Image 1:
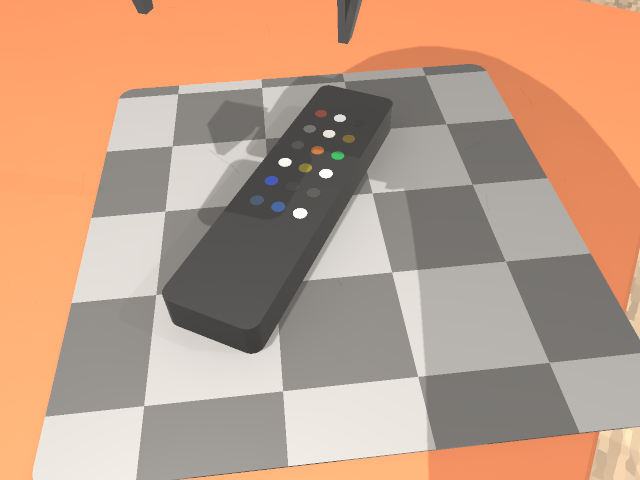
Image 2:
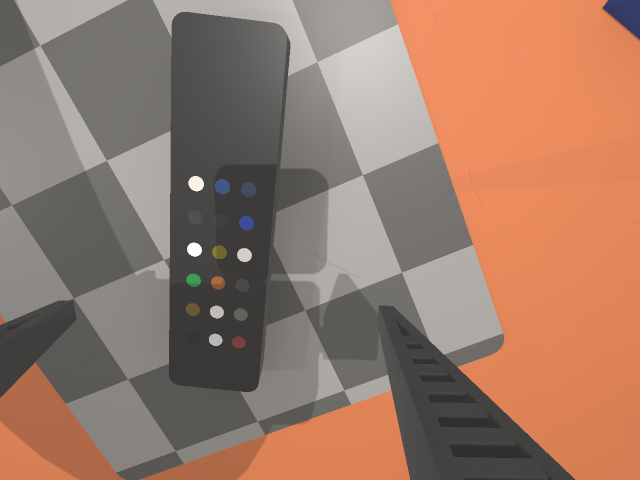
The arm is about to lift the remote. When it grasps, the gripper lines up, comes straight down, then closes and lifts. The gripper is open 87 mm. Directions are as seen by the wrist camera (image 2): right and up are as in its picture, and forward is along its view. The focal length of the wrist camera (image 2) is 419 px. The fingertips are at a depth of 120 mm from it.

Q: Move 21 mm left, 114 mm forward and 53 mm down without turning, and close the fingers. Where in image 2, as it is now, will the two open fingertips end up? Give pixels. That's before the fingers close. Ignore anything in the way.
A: (157, 370) and (312, 373)

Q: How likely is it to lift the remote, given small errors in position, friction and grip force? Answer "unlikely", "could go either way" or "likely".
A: likely

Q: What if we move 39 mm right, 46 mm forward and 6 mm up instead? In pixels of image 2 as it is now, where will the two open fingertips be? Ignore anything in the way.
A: (241, 276) and (461, 279)

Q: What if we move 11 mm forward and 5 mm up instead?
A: (95, 288) and (373, 293)

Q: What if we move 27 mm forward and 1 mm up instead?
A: (119, 295) and (367, 299)

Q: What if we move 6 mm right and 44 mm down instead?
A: (96, 464) and (399, 469)
